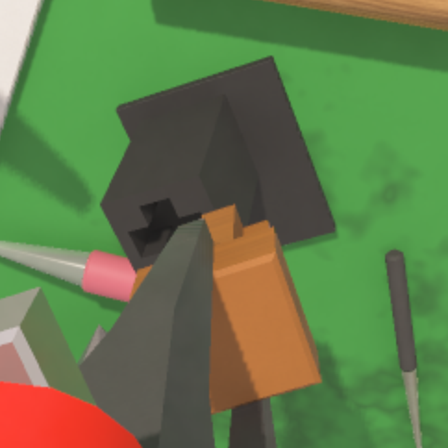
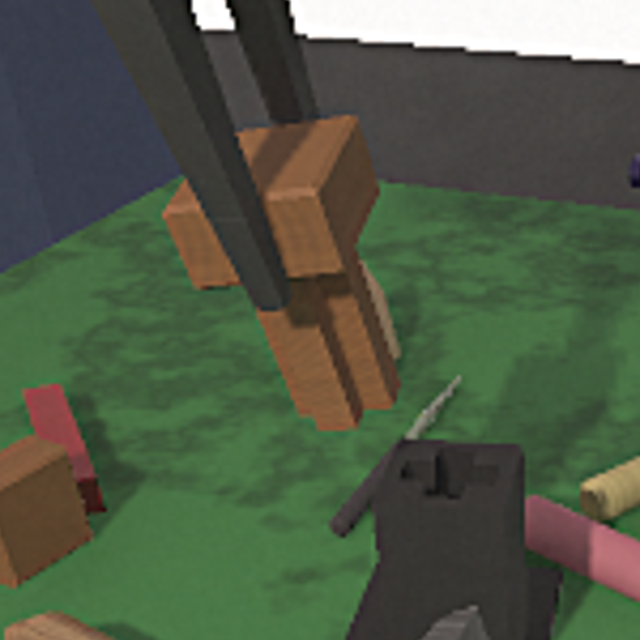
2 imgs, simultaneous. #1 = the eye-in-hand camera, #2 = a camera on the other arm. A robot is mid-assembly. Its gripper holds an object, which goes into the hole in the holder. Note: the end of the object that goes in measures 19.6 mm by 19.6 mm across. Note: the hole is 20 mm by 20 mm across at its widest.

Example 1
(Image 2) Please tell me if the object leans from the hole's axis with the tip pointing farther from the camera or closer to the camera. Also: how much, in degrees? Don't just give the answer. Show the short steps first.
If it were straight, the object would be seen about 64° from end-on
It's seen about 59° from end-on
Its tail end leans 64 - 59 = 5° closer to the camera, so its tip points farther from the camera
Answer: 5° farther
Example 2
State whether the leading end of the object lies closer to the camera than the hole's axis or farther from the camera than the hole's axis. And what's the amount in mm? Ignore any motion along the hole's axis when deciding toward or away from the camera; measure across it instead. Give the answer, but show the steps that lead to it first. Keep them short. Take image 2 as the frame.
Image 2: tip at (350, 400), hole at (449, 472)
Image 1: tip at (232, 248), hole at (170, 235)
Let g be the gap along the axis, d the offset away from image 2's camera, and s the offset to the right in image 2
s ≈ -18.5 mm
In image 2 it looks 15.0 mm out along the axis: 0.87 g + 0.49 d + 0.02 s = 15.0
In image 1 it looks 14.4 mm across the axis (right is positive): 0.81 d - 0.58 s = 14.4
Solving: g = 15.1 mm, d = 4.5 mm
Answer: 4.5 mm farther
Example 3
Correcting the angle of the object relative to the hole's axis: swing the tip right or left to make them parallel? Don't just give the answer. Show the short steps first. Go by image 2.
Tip at (350, 400)
30 mm back along its center line: (297, 258)
If it were straight, that would be at (331, 246)
The difference has a component of 34.1 px left
At about 5.62 px/mm, that's 34.1 / 5.62 = 6.1 mm
Its tail end leans asin(6.1 / 30) = 12° that way, so its tip points right
Answer: left
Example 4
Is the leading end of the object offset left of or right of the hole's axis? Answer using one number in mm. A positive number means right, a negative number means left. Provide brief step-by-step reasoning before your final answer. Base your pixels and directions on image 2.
Tip at (350, 400), hole at (449, 472)
Gap along the axis ≈ 15.1 mm
Pushed straight in, it lands at (359, 468)
Its miss has a component of 90.1 px left
Scale that way ≈ 4.87 px/mm
Offset = 90.1 / 4.87 = 18.5 mm
Answer: -18.5
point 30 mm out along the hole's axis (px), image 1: (146, 307)
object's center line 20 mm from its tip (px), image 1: (230, 282)
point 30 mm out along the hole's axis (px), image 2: (440, 331)
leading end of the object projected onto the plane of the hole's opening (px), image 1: (240, 214)
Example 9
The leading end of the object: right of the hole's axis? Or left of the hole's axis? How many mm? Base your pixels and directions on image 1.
15.1 mm right
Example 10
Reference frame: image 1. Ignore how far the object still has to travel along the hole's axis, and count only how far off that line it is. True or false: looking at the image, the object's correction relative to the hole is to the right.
False
